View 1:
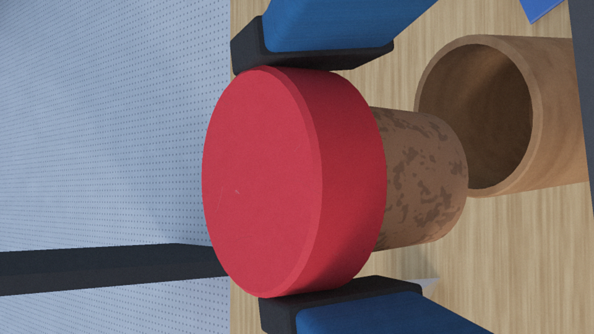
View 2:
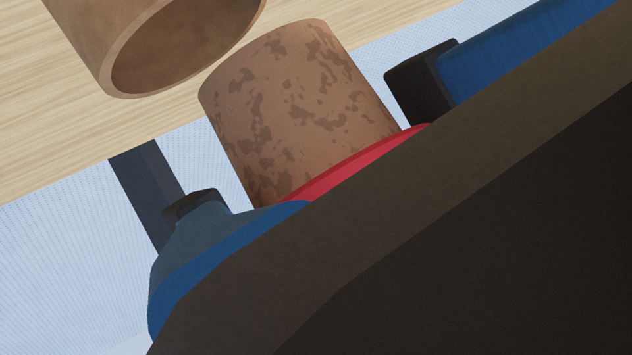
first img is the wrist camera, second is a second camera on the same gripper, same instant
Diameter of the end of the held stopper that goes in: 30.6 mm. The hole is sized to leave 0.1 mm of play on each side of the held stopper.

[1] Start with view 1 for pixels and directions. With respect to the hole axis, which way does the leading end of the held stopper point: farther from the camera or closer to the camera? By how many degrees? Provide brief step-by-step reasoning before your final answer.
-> If it were straight, the held stopper would be seen about 45° from end-on
It's seen about 47° from end-on
Its tail end leans 47 - 45 = 2° farther from the camera, so its leading end points closer to the camera
=> closer, 2°
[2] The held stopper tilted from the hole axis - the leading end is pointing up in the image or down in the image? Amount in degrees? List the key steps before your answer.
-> Leading end at (419, 178)
30 mm back along its center line: (305, 180)
If it were straight, that would be at (309, 191)
The difference has a component of 11.8 px up in the image
At about 5.17 px/mm, that's 11.8 / 5.17 = 2.3 mm
Its tail end leans asin(2.3 / 30) = 4° that way, so its leading end points down in the image
=> down, 4°
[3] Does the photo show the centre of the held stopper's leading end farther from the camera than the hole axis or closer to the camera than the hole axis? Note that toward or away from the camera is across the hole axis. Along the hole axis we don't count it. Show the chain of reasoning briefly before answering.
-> View 1: leading end at (419, 178), hole at (470, 117)
View 2: leading end at (263, 63), hole at (189, 38)
Let g be the gap along the axis, d the offset away from view 1's camera, and s the offset downward in view 1
s ≈ 12.0 mm
In view 1 it looks 11.4 mm out along the axis: 0.65 g + 0.76 d - 0.05 s = 11.4
In view 2 it looks 11.8 mm out along the axis: 0.92 g + 0.38 d + 0.12 s = 11.8
Solving: g = 7.3 mm, d = 9.5 mm
=> farther
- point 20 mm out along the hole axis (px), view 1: (403, 121)
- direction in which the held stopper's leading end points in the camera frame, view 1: [0.83, -0.01, 0.55]
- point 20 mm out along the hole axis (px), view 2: (253, 128)
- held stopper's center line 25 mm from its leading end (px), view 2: (331, 175)
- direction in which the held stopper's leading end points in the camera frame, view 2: [-0.51, -0.85, 0.15]
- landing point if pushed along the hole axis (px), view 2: (241, 33)
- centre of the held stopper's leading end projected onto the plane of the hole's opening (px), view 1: (443, 175)
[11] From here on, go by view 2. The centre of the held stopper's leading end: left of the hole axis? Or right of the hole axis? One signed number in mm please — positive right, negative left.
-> 8.2
